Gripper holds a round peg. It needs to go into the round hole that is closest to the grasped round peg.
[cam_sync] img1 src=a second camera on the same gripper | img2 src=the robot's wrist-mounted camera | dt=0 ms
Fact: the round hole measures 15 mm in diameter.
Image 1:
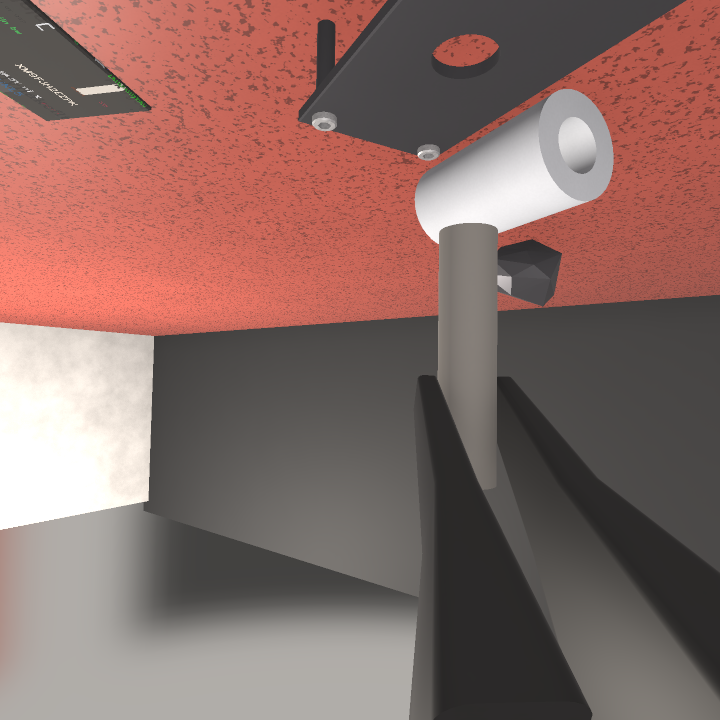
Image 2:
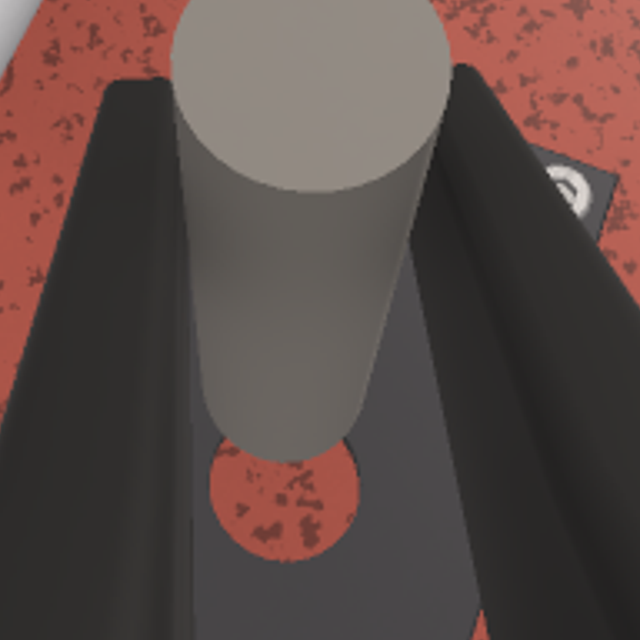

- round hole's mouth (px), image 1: (465, 58)
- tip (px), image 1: (468, 231)
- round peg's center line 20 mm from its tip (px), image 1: (467, 323)
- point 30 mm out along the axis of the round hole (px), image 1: (464, 192)
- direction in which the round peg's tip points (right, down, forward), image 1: [0.02, -1.00, 0.04]
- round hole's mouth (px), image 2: (284, 480)
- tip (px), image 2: (283, 378)
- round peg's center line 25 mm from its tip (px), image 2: (292, 272)
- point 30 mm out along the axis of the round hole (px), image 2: (293, 405)
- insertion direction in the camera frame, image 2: [0.03, 0.50, 0.87]
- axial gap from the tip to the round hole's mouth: 38.6 mm
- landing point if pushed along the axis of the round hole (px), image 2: (274, 480)
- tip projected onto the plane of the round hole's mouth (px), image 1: (469, 58)
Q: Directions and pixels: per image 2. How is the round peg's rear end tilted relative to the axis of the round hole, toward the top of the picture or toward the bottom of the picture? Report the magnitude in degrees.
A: 0.0 degrees
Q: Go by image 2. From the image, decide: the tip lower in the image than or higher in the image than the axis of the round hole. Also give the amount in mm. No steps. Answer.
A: 0.0 mm
